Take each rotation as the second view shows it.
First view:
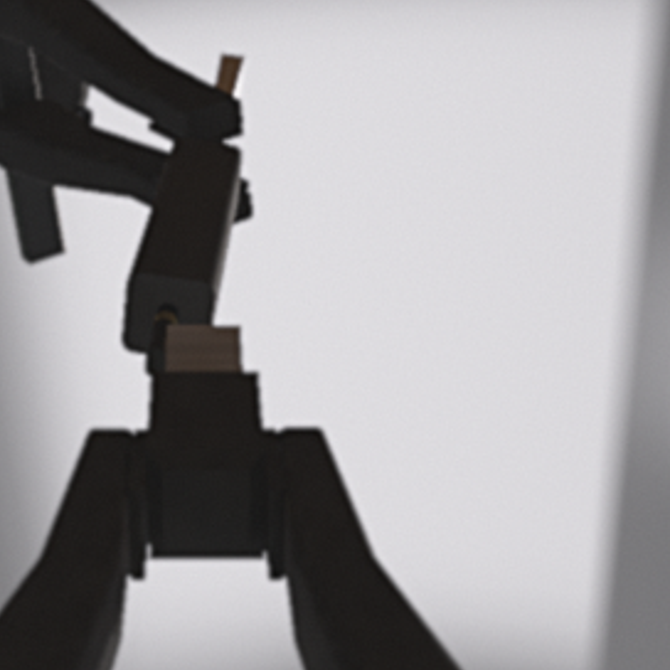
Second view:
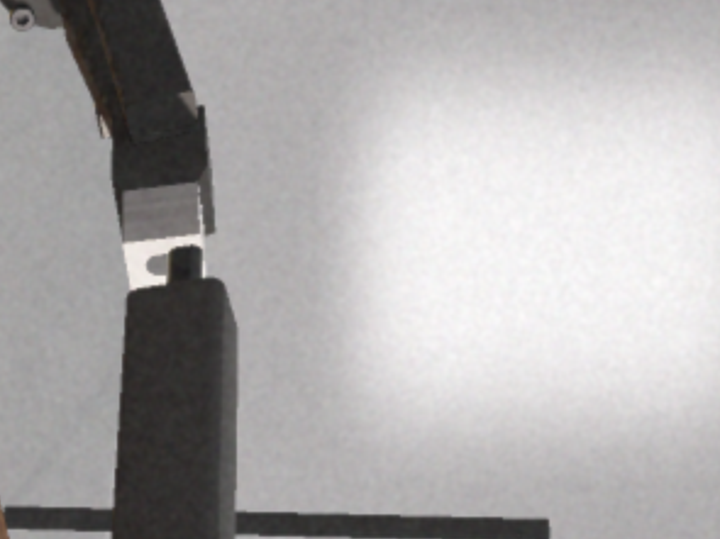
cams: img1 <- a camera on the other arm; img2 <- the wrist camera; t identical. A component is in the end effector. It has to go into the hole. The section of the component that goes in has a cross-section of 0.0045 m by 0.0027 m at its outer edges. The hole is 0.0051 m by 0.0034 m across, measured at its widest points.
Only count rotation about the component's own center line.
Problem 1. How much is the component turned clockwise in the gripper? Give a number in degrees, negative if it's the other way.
-13
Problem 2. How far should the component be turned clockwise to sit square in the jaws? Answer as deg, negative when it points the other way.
13
